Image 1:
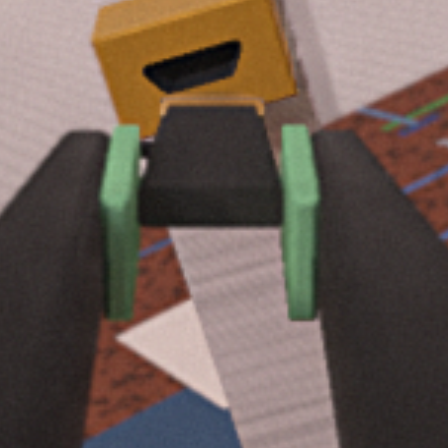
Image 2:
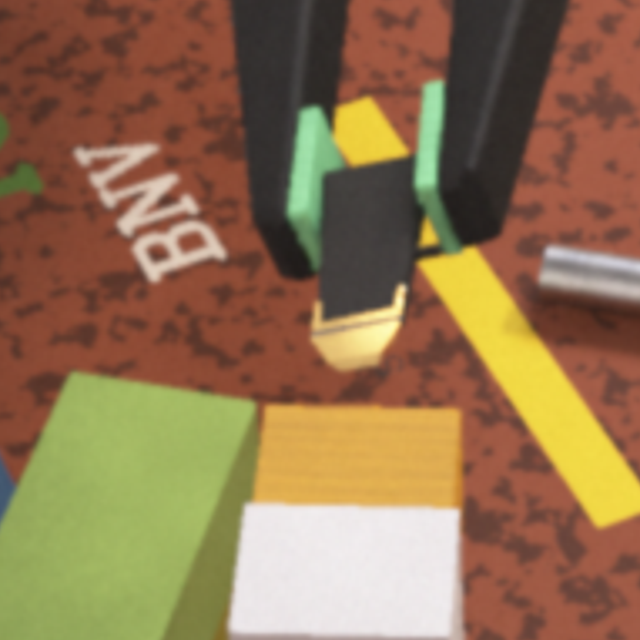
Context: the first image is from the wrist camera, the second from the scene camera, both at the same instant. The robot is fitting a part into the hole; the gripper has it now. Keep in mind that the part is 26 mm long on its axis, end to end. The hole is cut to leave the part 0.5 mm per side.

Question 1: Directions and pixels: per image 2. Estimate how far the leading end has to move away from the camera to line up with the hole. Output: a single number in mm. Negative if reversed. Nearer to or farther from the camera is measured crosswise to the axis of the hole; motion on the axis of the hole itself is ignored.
0

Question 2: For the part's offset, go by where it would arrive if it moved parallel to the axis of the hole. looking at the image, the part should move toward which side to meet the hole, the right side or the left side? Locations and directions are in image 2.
the right side

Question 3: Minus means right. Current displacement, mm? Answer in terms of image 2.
2 mm

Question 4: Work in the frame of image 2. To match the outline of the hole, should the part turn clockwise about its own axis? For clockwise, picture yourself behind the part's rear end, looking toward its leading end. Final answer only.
no

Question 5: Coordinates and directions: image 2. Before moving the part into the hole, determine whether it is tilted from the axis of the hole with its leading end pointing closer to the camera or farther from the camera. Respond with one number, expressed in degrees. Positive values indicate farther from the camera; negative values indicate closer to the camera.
0

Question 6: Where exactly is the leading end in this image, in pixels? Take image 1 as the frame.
[212, 100]

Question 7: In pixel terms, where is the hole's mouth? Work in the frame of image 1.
[195, 69]

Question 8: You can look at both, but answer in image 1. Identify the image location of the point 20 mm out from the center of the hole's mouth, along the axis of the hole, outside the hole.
[193, 135]

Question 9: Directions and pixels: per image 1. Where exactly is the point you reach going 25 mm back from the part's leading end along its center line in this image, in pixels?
[210, 200]

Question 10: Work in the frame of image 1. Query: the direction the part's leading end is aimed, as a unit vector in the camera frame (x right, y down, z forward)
[0.01, -0.35, 0.94]

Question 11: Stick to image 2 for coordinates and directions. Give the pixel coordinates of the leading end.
[356, 362]

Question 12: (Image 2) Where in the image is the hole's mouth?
[365, 446]

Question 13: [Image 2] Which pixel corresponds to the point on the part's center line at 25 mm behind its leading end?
[377, 183]

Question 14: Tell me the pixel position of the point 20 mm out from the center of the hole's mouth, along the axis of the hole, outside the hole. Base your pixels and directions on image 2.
[381, 295]

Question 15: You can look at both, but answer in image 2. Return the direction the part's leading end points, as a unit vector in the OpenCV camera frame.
[-0.04, 0.71, -0.70]

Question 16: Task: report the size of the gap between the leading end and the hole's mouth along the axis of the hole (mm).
11 mm

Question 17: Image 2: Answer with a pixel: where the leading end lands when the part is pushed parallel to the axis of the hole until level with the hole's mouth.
[347, 447]

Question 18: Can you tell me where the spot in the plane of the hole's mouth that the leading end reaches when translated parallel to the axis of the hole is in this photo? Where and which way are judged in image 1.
[212, 66]

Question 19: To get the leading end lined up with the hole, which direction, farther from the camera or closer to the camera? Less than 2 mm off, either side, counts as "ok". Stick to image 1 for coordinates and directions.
ok
